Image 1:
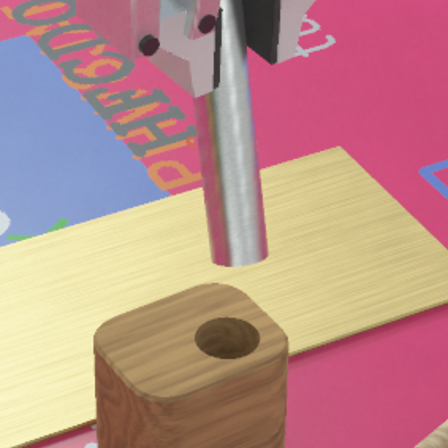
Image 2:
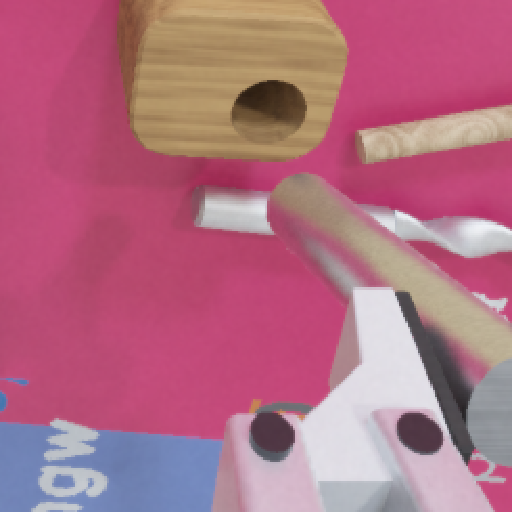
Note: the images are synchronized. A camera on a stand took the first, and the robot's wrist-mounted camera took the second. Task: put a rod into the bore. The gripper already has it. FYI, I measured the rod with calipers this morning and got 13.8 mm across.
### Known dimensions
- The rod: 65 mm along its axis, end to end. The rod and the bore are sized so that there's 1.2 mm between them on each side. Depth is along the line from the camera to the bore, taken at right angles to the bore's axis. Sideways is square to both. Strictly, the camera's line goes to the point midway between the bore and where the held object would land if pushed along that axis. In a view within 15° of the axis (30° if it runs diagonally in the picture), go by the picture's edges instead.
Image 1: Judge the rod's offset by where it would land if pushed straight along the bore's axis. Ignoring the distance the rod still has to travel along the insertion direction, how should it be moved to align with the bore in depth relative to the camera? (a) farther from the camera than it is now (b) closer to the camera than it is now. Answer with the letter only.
a
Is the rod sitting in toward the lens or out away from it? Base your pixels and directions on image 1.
in
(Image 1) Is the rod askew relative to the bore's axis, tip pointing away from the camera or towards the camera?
towards
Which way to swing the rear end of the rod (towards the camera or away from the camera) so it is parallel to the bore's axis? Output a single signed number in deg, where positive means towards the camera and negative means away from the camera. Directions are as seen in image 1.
+19
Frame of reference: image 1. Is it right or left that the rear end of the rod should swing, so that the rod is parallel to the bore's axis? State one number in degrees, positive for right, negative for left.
+7
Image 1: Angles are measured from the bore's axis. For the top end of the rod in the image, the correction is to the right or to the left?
right
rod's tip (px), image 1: [239, 257]
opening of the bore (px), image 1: [227, 337]
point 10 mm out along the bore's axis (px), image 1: [227, 306]
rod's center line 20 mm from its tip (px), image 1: [230, 176]
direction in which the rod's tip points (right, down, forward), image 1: [0.12, 0.95, 0.29]
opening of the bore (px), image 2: [268, 112]
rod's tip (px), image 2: [301, 208]
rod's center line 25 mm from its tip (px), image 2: [362, 264]
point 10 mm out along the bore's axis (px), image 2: [279, 139]
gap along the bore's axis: 27 mm
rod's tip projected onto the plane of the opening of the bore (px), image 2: [269, 127]
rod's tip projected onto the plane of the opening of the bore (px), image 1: [238, 345]
